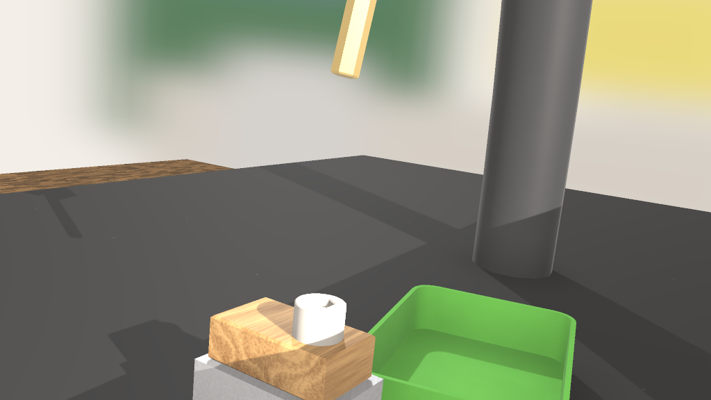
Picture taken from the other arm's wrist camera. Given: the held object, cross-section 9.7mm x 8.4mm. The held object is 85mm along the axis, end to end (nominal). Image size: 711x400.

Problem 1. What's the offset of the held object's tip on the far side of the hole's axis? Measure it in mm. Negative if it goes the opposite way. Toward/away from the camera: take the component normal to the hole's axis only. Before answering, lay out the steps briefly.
Leading end at (344, 76), hole at (320, 302)
Gap along the axis ≈ 80.2 mm
Pushed straight in, it lands at (323, 302)
Its miss has a component of 0.1 px further from the camera
Scale that way ≈ 0.98 px/mm
Offset = 0.1 / 0.98 = 0.1 mm
Answer: 0.1
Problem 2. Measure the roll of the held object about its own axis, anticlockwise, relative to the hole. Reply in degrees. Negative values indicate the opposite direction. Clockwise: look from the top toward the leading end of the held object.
9
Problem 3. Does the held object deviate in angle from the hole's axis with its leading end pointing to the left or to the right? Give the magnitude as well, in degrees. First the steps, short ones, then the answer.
Leading end at (344, 76)
20 mm back along its center line: (357, 17)
If it were straight, that would be at (350, 14)
The difference has a component of 8.1 px to the right
At about 3.01 px/mm, that's 8.1 / 3.01 = 2.7 mm
Its top leans asin(2.7 / 20) = 8° that way, so its leading end points to the left
Answer: left, 8°
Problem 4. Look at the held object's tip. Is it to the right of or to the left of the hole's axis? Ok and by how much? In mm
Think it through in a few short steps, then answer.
Leading end at (344, 76), hole at (320, 302)
Gap along the axis ≈ 80.2 mm
Pushed straight in, it lands at (323, 302)
Its miss has a component of 2.5 px to the right
Scale that way ≈ 2.78 px/mm
Offset = 2.5 / 2.78 = 0.9 mm
Answer: right, 0.9 mm
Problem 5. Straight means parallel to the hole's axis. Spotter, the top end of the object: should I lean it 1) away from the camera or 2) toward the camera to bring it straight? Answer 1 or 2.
2
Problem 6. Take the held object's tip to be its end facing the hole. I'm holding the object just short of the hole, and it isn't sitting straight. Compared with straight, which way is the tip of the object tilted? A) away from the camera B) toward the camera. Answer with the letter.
B
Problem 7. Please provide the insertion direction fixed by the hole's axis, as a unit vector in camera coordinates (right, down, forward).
[-0.10, 0.98, 0.19]
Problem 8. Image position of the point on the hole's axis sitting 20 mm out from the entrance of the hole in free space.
(325, 248)
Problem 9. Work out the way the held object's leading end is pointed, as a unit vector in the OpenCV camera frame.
[-0.23, 0.97, 0.07]
